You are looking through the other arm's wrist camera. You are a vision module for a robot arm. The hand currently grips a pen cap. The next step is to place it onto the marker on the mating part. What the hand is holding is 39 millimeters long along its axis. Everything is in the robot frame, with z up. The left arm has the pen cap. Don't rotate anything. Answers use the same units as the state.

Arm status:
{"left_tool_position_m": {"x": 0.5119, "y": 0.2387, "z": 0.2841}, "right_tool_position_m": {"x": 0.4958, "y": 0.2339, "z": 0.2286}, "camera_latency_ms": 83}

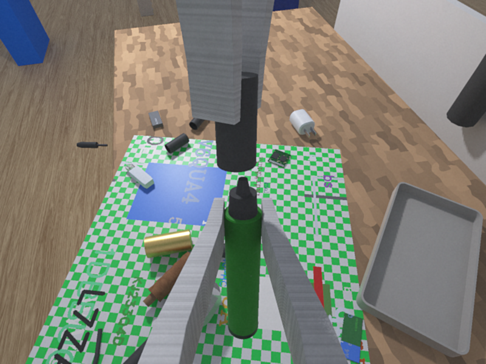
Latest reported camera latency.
83 ms
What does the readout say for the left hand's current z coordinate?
0.2841 m
